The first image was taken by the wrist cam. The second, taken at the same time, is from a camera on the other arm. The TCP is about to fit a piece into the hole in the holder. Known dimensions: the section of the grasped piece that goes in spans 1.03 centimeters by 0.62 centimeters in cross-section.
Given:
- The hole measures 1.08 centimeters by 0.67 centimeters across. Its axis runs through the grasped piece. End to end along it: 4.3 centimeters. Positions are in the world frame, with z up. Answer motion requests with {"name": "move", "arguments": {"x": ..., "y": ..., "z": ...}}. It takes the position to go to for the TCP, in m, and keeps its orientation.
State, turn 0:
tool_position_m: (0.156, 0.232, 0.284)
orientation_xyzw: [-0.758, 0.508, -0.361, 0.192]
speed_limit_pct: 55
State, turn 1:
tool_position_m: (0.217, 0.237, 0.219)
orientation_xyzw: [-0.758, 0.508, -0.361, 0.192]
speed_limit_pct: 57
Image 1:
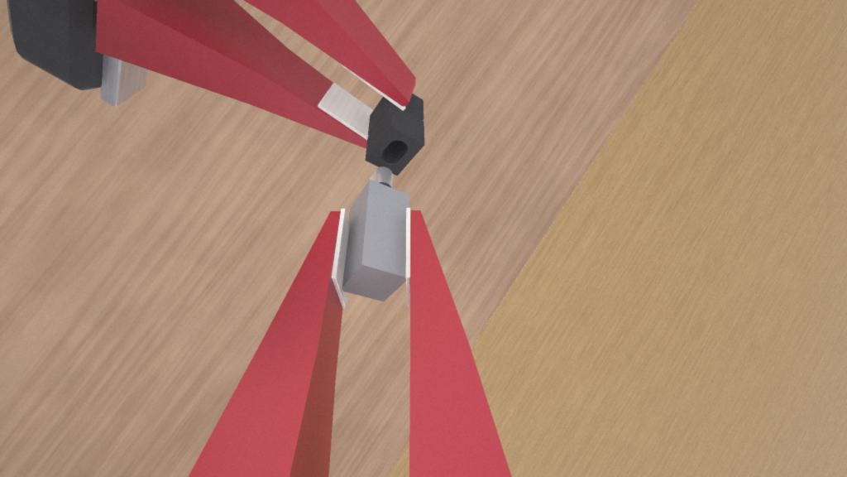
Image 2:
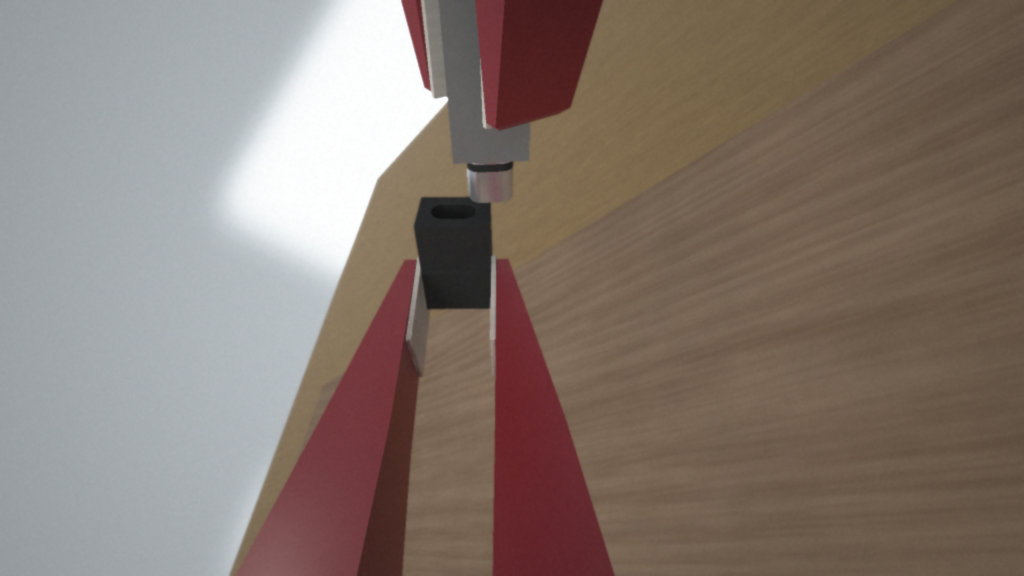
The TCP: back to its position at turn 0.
{"name": "move", "arguments": {"x": 0.156, "y": 0.232, "z": 0.284}}
